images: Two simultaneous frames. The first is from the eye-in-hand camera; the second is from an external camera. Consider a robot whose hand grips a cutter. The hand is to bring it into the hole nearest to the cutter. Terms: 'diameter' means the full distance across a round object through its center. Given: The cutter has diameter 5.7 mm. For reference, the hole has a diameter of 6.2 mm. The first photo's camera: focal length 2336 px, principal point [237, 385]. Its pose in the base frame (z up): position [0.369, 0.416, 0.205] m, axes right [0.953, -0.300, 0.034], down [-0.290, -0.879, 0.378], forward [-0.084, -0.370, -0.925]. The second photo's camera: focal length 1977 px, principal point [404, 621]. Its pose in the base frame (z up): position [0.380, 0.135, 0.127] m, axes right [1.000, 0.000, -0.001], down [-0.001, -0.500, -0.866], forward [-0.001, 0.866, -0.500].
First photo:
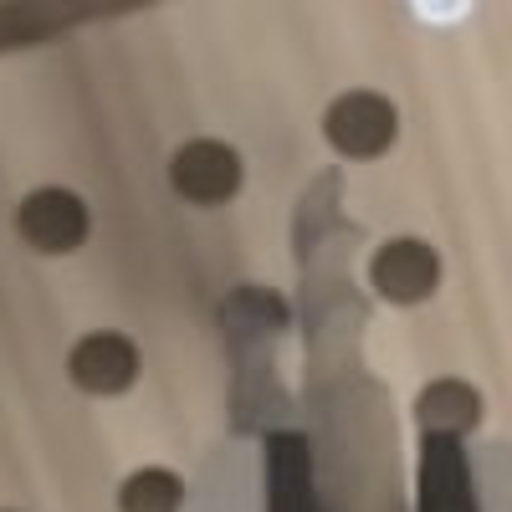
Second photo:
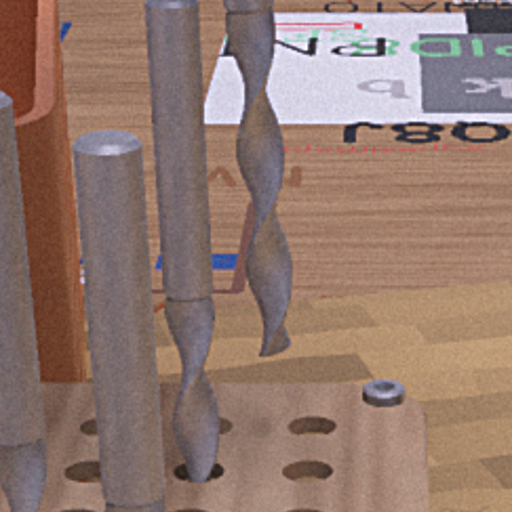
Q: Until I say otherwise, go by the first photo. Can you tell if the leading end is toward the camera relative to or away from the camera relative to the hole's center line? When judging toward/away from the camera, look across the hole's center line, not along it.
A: away
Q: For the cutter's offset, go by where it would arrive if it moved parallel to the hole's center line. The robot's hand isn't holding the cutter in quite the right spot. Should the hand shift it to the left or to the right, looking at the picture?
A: It should shift it to the right.
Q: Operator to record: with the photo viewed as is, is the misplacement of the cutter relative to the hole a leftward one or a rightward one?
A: Leftward
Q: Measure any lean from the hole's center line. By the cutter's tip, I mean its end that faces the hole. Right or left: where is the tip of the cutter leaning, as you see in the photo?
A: right
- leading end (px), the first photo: [325, 197]
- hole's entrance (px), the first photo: [361, 125]
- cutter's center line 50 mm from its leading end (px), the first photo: [356, 483]
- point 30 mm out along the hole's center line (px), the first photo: [397, 246]
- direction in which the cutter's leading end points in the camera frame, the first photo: [0.00, -0.40, 0.92]
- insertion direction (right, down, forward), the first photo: [-0.03, -0.38, 0.93]
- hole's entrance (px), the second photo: [312, 426]
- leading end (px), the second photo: [275, 349]
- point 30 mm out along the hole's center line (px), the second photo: [306, 194]
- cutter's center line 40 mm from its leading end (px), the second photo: [249, 17]
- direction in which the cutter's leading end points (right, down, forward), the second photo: [0.04, 0.86, 0.51]
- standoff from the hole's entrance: 11 mm
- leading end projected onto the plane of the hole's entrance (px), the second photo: [278, 430]
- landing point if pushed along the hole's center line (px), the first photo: [316, 156]
